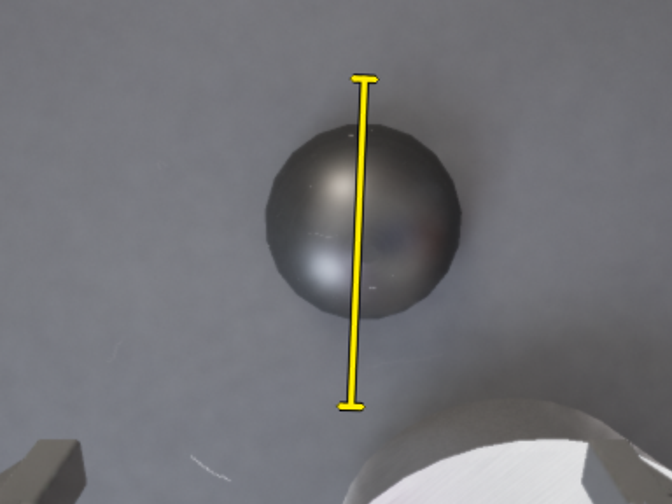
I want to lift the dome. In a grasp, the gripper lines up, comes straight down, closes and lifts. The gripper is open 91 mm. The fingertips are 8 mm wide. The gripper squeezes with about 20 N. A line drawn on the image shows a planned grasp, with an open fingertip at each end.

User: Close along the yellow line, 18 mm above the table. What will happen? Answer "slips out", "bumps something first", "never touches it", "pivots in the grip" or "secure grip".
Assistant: slips out
